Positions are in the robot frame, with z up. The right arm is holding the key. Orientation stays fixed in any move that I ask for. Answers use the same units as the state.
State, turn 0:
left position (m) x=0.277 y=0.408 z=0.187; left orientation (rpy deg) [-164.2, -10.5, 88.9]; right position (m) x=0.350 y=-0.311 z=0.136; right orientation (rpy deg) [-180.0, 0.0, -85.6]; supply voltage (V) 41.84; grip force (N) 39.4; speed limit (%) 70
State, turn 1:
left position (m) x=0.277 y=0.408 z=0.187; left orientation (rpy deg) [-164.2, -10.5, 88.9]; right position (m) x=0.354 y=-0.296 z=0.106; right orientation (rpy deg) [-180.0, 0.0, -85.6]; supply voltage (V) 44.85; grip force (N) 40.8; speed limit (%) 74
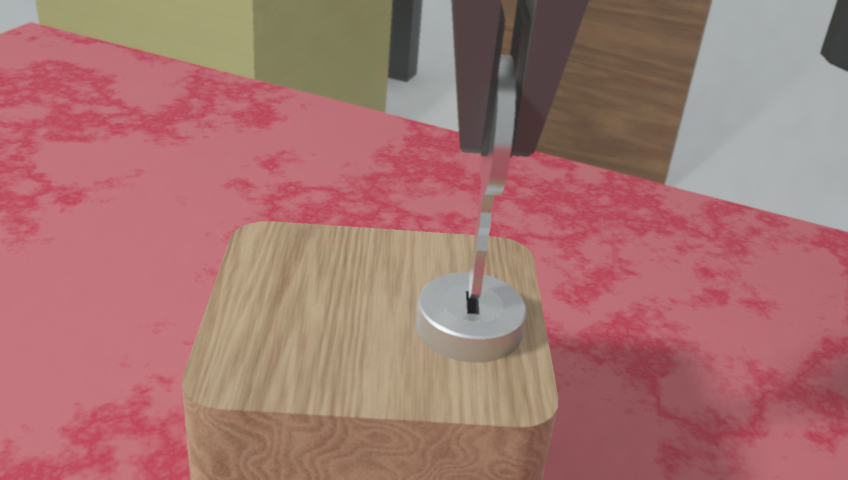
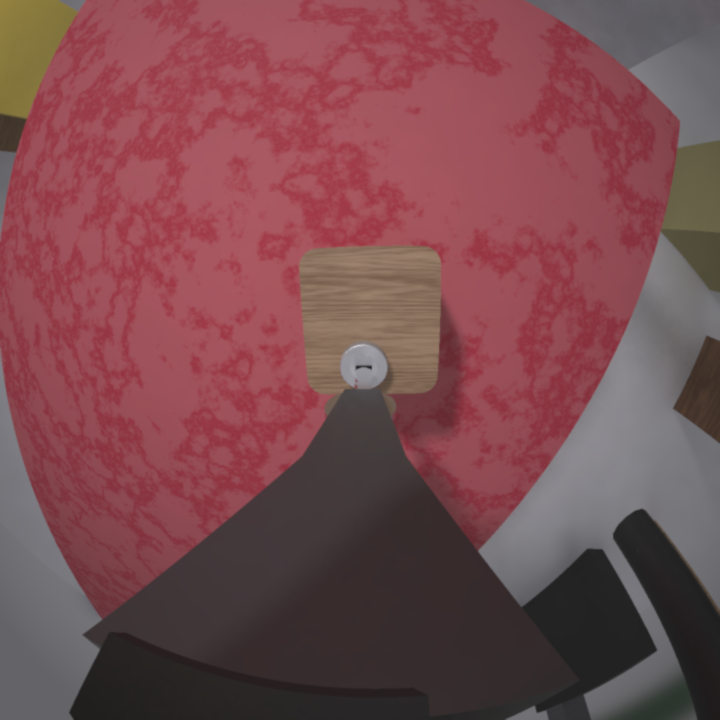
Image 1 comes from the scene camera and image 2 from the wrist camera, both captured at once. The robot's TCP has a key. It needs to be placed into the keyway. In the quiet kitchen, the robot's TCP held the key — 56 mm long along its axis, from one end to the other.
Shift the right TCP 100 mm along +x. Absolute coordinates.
x=0.454 y=-0.296 z=0.106
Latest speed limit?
74%
